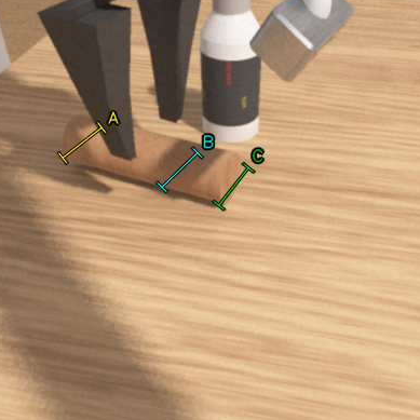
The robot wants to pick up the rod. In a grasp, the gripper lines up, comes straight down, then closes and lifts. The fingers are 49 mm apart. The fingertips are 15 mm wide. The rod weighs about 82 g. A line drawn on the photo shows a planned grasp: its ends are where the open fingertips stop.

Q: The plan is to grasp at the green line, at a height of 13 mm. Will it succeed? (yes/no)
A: yes
